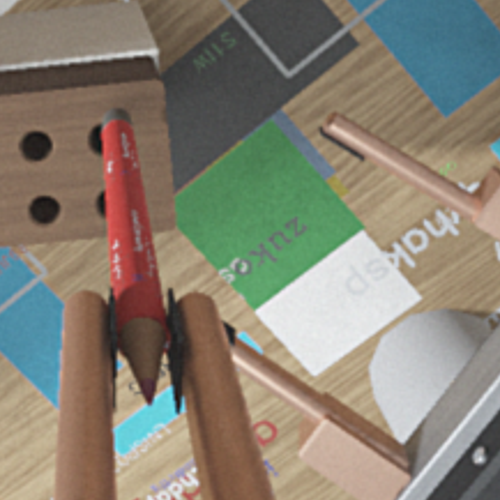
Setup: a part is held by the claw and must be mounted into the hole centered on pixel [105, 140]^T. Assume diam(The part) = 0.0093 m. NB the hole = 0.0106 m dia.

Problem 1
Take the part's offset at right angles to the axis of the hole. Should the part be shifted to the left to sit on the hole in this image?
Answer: Yes

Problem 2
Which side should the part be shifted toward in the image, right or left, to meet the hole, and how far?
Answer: Left, 4.1 mm

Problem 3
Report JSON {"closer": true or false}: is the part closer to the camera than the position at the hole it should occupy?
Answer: {"closer": true}

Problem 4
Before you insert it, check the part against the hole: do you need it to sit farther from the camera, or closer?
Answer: Farther
